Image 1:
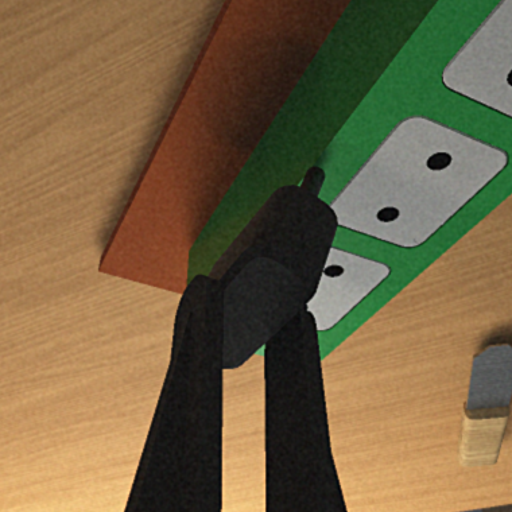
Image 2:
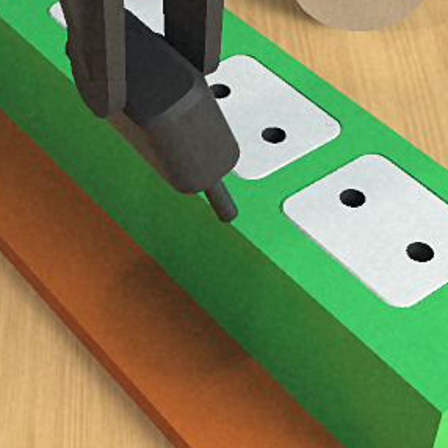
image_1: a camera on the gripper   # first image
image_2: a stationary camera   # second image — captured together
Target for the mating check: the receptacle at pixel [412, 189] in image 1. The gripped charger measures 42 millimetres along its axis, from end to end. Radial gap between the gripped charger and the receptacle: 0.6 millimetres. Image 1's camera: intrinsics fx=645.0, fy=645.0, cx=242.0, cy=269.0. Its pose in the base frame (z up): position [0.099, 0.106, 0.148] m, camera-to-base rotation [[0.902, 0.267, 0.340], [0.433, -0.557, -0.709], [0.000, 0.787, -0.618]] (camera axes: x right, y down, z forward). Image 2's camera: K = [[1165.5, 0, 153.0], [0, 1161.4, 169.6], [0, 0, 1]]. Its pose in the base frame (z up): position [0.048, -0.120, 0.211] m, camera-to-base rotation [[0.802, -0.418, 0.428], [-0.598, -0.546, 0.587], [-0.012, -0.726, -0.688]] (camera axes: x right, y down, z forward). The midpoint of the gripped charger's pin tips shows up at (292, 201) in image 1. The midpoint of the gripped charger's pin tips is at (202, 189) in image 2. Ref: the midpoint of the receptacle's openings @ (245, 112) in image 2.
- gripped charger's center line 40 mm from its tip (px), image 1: (243, 311)
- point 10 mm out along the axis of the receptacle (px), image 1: (419, 221)
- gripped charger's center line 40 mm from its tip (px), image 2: (133, 66)
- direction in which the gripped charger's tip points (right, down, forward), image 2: [0.35, 0.57, 0.75]
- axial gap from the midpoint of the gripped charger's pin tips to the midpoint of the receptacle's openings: 1.3 mm
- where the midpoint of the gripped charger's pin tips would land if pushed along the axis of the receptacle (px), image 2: (202, 193)
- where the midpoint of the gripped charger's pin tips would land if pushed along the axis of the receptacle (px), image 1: (292, 197)
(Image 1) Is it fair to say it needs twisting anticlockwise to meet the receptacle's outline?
Yes
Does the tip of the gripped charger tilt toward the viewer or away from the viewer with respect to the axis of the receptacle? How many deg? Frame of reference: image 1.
away, 17°
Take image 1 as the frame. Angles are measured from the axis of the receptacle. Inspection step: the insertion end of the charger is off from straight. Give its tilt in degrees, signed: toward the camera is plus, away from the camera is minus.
-17°
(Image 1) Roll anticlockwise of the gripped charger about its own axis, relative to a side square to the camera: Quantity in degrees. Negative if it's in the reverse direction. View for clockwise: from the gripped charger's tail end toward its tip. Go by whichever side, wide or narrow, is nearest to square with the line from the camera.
-14
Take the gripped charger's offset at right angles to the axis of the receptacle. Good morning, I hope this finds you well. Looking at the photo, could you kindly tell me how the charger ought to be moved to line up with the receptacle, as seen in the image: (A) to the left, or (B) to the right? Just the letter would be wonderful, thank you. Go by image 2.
B
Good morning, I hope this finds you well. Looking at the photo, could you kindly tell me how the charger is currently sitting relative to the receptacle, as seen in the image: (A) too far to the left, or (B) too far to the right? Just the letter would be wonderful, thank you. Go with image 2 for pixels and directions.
A
